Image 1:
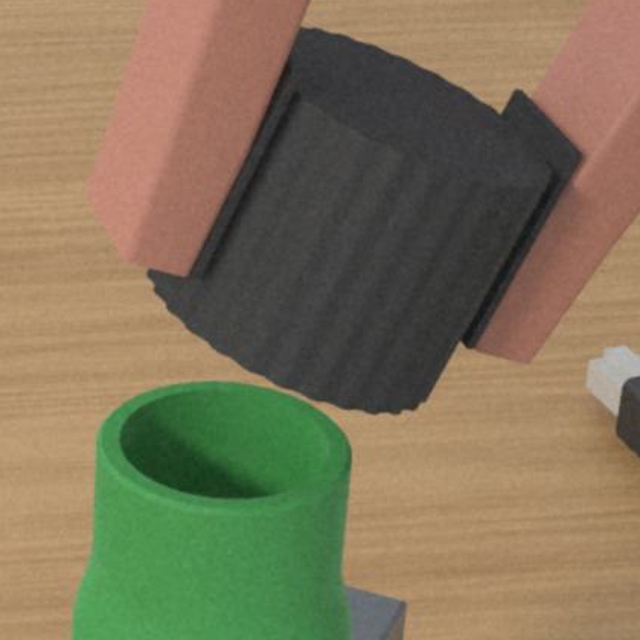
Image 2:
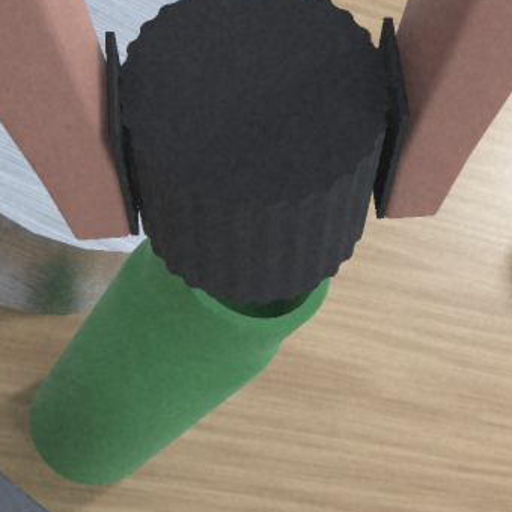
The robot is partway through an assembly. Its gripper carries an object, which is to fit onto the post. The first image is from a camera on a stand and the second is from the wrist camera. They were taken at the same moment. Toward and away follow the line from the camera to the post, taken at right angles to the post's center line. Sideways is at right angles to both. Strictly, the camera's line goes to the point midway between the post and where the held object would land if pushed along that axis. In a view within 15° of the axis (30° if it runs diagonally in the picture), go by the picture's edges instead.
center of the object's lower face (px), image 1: (288, 325)
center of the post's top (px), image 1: (223, 442)
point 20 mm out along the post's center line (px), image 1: (233, 299)
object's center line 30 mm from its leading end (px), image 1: (401, 108)
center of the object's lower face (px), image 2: (253, 200)
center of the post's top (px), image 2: (254, 251)
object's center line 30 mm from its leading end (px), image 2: (255, 89)
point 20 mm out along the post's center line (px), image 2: (301, 201)
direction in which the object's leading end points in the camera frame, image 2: [-0.05, 0.40, 0.92]
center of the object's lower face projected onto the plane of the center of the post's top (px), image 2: (219, 241)
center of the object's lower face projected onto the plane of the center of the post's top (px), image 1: (278, 440)
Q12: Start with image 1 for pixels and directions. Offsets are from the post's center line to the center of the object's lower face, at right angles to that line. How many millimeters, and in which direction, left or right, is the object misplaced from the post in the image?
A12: 6.6 mm, right
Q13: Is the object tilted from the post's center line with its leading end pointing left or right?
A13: left
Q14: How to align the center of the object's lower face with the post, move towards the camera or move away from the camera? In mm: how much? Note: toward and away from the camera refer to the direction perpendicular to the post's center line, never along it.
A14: towards, 1.4 mm
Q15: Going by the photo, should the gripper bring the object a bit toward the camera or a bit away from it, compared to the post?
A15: A bit toward the camera, 1.4 mm.
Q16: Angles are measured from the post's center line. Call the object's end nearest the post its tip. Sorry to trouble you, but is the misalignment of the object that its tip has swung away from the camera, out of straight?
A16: No
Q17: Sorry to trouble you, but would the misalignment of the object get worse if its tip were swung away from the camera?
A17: No
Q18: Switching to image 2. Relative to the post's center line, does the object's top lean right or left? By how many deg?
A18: left, 18°
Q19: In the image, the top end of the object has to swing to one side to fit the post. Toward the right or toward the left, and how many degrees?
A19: Toward the right, 18°
